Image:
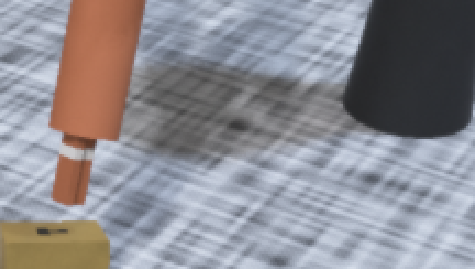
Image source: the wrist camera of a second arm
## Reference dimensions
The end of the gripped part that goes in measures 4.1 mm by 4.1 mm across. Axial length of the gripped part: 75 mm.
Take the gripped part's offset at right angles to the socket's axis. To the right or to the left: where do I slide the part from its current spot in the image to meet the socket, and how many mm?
To the left, 2.5 mm
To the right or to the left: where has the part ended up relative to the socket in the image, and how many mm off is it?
To the right, 2.5 mm
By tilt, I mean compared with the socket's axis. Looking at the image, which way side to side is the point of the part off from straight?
Left
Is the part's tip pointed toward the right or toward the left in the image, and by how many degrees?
Toward the left, 10°
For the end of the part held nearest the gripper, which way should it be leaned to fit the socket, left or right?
left
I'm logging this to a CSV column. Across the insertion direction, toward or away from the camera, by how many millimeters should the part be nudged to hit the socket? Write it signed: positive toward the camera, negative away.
-2.6
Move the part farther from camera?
Yes
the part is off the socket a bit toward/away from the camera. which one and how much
toward, 2.6 mm
